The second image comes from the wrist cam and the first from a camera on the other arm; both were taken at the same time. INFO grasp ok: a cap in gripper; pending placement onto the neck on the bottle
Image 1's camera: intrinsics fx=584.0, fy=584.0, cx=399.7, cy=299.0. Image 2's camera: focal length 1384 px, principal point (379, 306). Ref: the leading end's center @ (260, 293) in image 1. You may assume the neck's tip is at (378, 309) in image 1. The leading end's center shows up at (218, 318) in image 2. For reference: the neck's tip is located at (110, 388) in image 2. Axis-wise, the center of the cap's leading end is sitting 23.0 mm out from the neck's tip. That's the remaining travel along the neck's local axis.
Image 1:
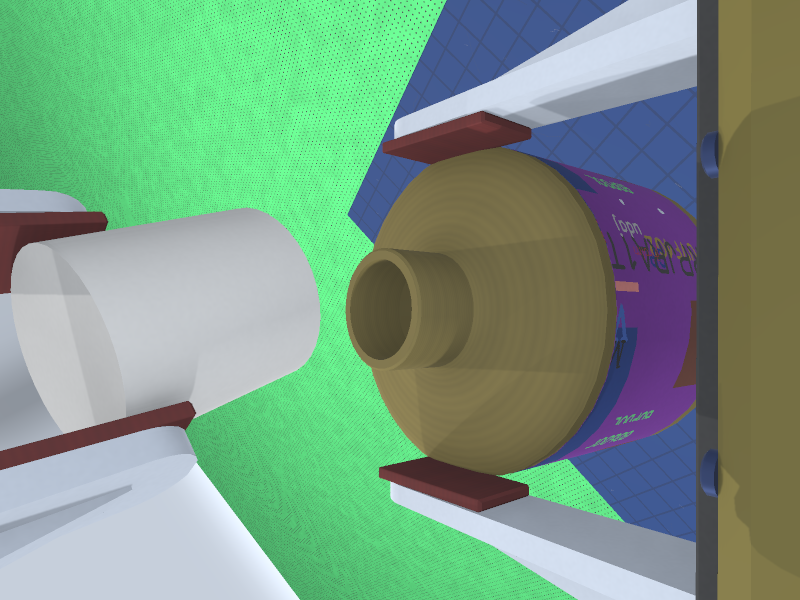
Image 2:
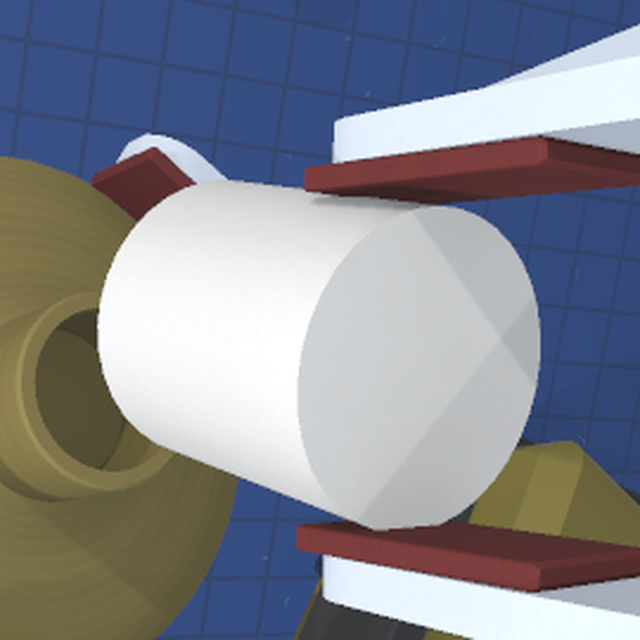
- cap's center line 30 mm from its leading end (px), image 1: (76, 350)
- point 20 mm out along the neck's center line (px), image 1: (283, 308)
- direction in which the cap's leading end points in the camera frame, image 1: [0.60, -0.25, 0.76]
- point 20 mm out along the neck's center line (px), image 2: (210, 358)
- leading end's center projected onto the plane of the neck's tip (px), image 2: (102, 357)
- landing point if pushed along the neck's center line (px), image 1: (370, 296)

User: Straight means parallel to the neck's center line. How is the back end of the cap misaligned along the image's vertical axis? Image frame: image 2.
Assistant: Tilted down

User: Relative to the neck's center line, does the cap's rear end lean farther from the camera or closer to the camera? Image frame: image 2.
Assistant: closer

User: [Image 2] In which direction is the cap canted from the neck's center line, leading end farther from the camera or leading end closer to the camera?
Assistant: farther

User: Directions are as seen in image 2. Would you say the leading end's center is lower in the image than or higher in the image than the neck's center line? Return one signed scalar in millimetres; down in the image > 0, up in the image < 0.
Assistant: -4

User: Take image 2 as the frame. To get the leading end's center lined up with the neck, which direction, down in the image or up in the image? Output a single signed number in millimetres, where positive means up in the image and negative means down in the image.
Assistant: -4
